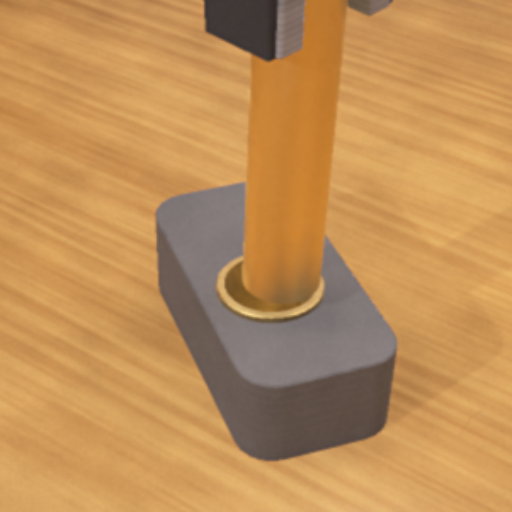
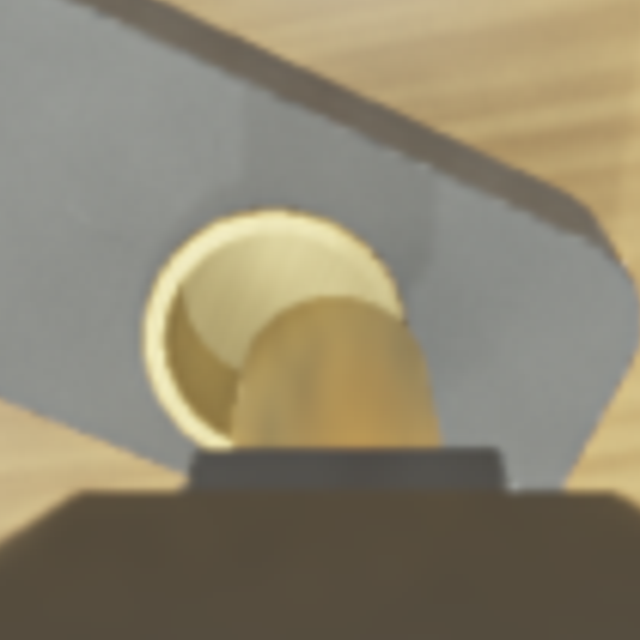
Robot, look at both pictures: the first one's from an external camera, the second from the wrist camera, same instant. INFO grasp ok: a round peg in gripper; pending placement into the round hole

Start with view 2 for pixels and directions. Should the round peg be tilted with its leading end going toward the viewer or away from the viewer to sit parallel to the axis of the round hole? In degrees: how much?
toward, 1 deg
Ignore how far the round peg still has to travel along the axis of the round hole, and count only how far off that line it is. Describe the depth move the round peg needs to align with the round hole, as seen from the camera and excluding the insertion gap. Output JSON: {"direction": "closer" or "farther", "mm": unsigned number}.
{"direction": "closer", "mm": 2.7}
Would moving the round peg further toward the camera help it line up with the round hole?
Yes
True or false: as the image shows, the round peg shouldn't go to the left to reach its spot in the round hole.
False
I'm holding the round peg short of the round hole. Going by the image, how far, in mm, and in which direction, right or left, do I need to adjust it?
8.0 mm, left
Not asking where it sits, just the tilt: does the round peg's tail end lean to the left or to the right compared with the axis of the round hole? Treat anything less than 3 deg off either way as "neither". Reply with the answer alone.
neither
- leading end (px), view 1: (281, 278)
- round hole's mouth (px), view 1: (270, 282)
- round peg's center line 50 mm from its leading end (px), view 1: (290, 138)
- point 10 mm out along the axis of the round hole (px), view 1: (271, 257)
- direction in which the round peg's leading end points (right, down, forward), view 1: [0.01, 0.70, 0.71]
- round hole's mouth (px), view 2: (275, 345)
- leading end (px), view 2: (334, 388)
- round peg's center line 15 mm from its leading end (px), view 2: (335, 427)
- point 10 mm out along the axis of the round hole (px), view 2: (272, 368)
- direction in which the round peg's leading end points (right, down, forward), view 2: [-0.02, -0.47, 0.88]
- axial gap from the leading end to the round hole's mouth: 7.7 mm
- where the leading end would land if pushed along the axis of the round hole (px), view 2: (335, 369)
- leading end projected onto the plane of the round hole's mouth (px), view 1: (280, 298)
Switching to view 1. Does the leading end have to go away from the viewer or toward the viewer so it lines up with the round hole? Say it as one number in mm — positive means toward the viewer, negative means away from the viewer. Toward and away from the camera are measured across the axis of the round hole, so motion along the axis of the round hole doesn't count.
-7.7
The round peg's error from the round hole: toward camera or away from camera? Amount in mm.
Toward camera, 7.7 mm.
